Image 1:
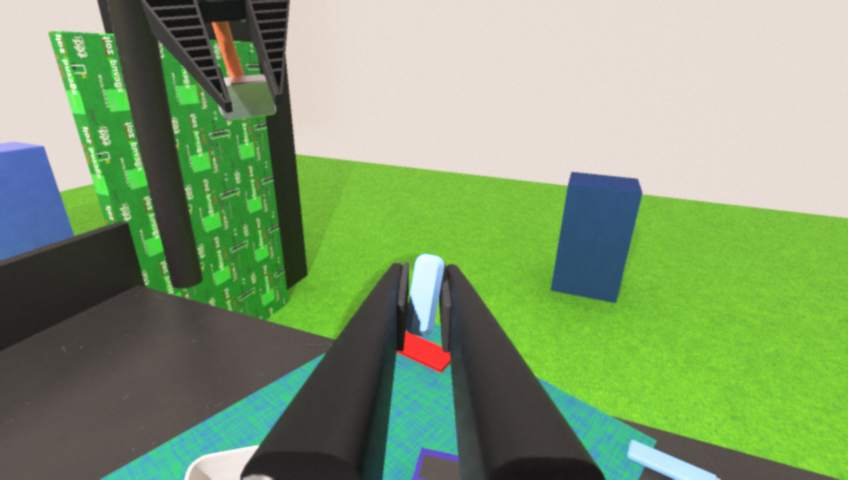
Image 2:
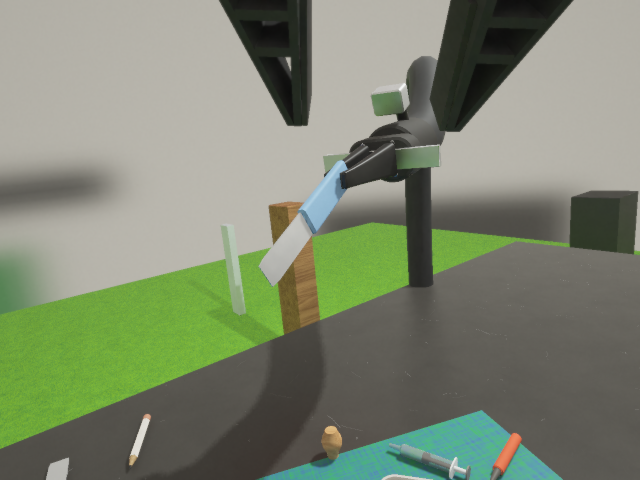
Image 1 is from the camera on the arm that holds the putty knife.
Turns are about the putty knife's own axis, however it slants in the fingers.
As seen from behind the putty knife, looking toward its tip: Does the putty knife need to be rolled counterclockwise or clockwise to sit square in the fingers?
Counterclockwise
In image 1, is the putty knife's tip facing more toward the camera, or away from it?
Away
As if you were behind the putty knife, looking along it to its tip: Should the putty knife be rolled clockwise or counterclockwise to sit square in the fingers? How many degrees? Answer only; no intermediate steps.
8 deg counterclockwise
